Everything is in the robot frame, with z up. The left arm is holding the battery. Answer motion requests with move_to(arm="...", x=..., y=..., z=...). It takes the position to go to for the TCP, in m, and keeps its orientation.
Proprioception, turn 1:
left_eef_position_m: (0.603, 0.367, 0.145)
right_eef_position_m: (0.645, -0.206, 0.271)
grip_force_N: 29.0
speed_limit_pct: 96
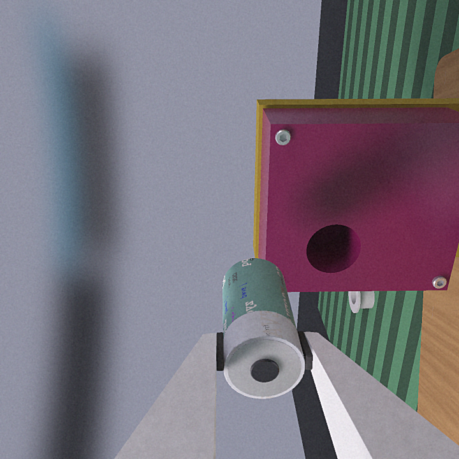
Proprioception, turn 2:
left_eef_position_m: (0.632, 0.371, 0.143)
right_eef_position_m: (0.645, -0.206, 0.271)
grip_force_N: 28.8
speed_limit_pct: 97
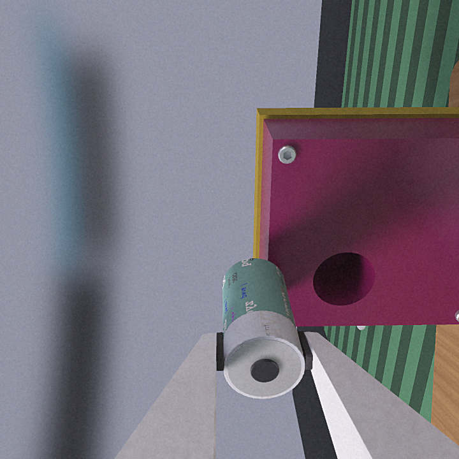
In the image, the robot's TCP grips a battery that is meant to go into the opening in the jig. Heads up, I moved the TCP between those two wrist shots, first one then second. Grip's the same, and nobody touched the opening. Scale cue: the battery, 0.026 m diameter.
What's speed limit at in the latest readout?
97%
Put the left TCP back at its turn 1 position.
move_to(arm="left", x=0.603, y=0.367, z=0.145)
